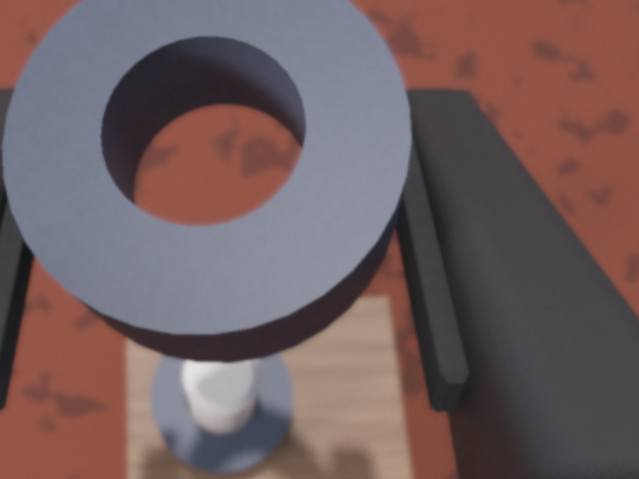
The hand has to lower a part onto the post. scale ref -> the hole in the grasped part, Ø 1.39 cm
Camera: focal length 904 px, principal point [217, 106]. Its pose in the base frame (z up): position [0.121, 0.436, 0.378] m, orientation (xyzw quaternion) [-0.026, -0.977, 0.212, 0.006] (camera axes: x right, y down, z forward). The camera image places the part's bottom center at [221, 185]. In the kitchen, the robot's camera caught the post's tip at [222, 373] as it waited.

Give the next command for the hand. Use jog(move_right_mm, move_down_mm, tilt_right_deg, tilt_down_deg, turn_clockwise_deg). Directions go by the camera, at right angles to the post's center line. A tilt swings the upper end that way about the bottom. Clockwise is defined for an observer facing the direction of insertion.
jog(0.5, 2.2, 7, 0, 0)
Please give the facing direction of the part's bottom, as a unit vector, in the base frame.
[-0.12, 0.01, -0.99]
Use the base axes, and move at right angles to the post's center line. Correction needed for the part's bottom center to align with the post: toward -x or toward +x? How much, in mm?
-x, 0.4 mm
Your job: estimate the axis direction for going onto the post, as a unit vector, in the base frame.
[0.00, 0.00, -1.00]
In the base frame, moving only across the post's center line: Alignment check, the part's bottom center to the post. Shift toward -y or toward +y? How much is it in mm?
+y, 2.2 mm
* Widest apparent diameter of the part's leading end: 350 px
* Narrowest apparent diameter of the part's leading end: 327 px
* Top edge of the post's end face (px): [222, 342]
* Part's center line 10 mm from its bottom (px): [205, 136]
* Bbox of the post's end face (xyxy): [192, 342, 252, 404]
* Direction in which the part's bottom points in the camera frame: [0.12, 0.41, 0.90]
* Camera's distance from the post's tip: 15.4 cm
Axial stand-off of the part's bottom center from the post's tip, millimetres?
Hard to tell from nearly end-on: roughly 81 to 97 mm. A side view would settle it.
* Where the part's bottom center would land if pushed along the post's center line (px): [219, 359]
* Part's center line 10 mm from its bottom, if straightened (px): [222, 136]
